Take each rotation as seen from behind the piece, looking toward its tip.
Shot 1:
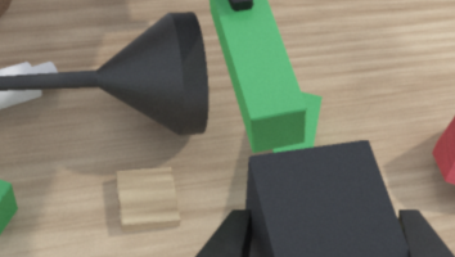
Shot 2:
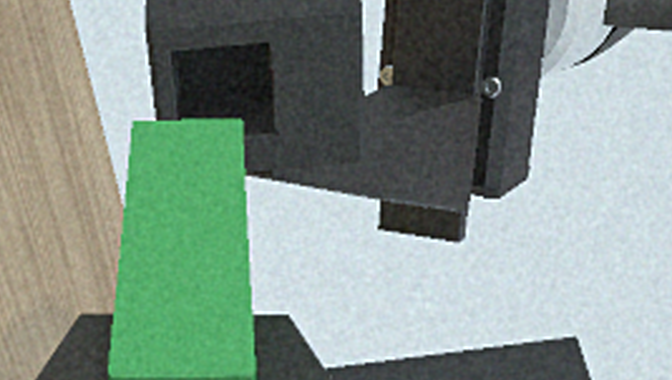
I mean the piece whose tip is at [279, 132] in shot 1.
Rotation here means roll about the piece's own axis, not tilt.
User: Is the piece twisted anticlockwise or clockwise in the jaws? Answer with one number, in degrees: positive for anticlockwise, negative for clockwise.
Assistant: 1.3
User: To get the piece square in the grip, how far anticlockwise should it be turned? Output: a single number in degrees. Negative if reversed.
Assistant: -1.3
